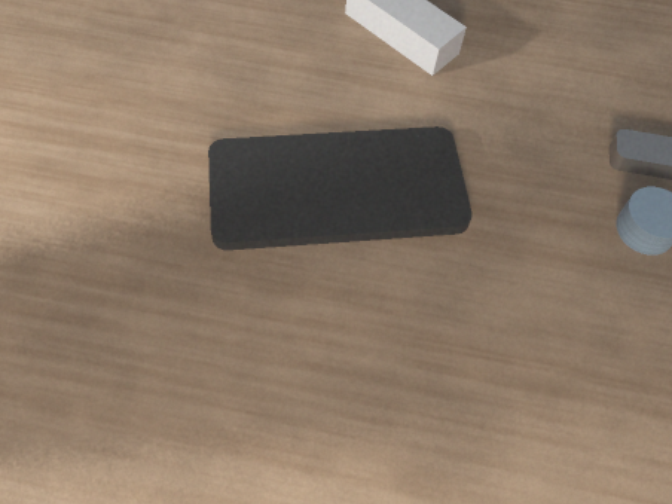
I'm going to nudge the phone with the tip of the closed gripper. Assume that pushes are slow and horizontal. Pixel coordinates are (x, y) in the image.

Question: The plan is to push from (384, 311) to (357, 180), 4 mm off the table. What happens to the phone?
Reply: It slides, and turns counterclockwise by about 20° (seen from above).

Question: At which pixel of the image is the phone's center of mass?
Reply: (337, 185)

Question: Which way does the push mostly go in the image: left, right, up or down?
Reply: up
